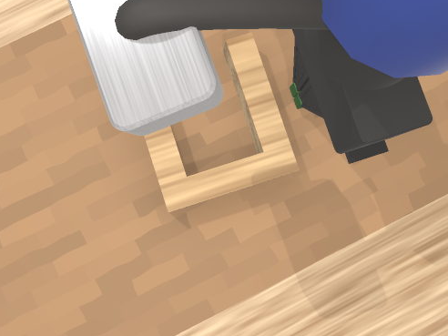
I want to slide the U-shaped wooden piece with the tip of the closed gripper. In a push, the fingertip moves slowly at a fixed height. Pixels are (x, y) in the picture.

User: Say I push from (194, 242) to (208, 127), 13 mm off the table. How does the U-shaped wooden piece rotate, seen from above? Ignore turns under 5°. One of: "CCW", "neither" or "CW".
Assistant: CW
